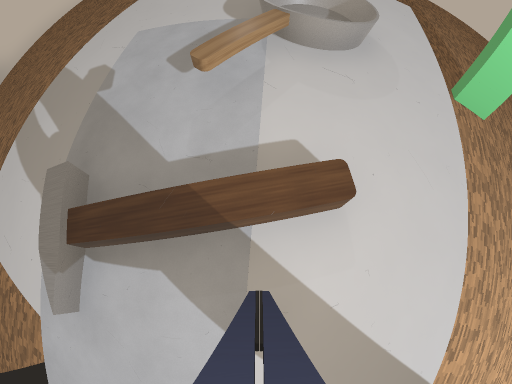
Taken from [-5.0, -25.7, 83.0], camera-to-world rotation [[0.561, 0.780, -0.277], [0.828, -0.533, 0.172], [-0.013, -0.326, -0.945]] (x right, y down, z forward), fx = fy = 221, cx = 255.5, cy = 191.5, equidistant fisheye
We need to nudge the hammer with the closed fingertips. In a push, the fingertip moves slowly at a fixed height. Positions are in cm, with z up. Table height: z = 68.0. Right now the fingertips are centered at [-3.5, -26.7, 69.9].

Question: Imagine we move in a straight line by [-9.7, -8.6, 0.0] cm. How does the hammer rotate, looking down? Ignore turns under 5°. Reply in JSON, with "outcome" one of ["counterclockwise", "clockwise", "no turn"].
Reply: {"outcome": "counterclockwise"}

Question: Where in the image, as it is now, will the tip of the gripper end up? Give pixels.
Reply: [89, 232]

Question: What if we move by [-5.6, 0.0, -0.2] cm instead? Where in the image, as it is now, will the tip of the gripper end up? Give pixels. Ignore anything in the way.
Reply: [209, 218]

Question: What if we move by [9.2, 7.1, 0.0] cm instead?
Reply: [417, 325]

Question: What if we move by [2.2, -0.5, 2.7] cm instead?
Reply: [276, 343]

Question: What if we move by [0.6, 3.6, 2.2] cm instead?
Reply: [325, 267]
